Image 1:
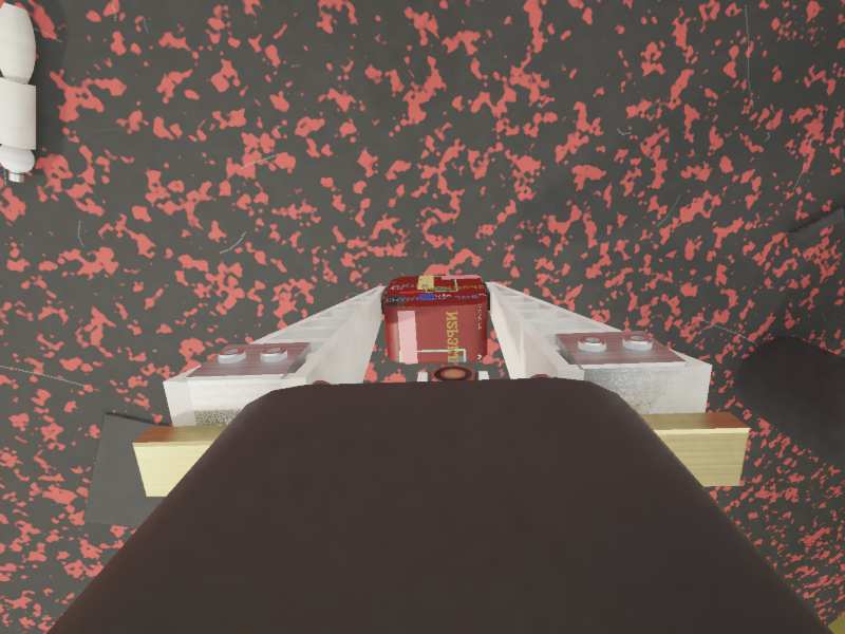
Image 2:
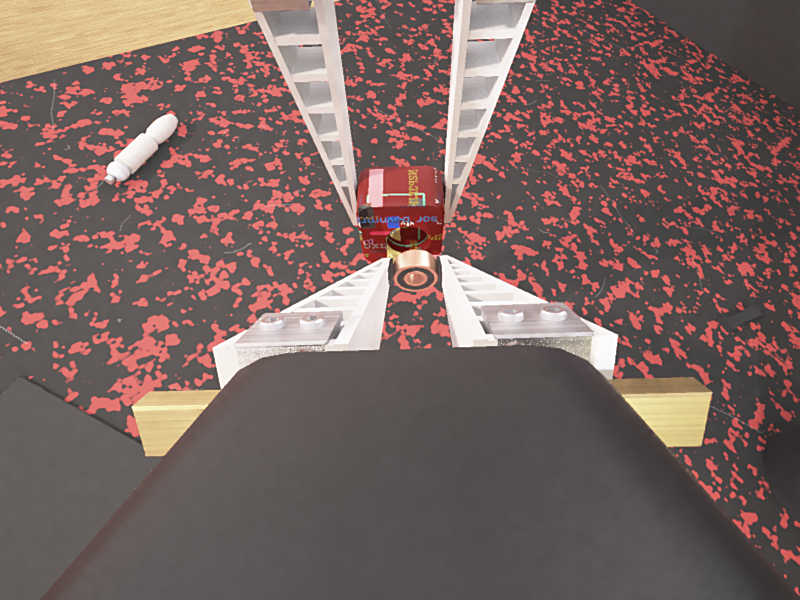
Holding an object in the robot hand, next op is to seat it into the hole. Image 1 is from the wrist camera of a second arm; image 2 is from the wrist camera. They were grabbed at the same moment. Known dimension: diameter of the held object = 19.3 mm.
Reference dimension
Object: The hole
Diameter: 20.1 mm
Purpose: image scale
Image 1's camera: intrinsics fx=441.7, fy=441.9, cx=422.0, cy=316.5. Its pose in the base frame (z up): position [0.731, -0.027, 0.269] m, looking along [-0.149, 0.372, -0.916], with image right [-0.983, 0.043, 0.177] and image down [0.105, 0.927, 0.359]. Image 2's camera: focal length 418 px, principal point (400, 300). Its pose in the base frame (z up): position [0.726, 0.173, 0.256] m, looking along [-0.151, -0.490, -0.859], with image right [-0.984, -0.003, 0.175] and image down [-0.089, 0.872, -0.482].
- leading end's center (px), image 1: (453, 373)
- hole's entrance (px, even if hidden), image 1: (444, 338)
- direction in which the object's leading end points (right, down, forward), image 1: [-0.05, -0.96, -0.29]
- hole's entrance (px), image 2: (407, 241)
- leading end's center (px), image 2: (415, 264)
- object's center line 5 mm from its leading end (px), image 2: (415, 273)
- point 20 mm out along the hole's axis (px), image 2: (408, 276)
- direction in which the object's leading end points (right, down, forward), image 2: [0.00, -0.82, 0.57]
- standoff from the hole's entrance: 16 mm
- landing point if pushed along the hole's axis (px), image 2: (414, 237)
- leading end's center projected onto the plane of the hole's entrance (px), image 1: (452, 340)

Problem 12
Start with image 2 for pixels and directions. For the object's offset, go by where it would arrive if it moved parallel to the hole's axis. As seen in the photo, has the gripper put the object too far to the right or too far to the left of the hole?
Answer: It has put it too far to the right.

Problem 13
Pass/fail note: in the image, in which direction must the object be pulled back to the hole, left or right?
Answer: Left

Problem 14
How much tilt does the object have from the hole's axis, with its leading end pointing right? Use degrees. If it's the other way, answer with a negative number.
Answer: 0

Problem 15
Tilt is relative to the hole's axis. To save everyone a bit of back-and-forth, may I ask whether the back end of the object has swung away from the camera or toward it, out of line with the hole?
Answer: Toward

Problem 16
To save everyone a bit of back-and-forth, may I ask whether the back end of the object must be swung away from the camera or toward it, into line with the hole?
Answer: Away

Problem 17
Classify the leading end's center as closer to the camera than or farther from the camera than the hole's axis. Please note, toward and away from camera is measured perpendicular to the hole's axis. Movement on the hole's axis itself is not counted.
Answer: closer

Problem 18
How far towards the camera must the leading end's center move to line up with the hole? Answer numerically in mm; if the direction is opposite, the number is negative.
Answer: -3
